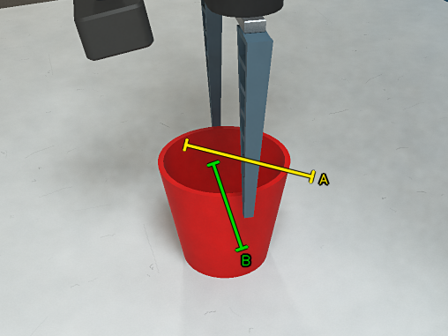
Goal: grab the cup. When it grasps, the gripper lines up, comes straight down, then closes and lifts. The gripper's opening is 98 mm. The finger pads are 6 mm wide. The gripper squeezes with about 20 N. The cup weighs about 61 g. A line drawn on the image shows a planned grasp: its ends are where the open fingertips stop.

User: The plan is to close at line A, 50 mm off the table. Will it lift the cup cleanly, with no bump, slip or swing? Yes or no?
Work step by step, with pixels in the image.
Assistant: Open fingertips: (185, 144) and (312, 176)
Way in: clear.
The fingers overlap it by 25 mm from their tips.
They only catch its edge, so the first finger pushes it aside.
Answer: No
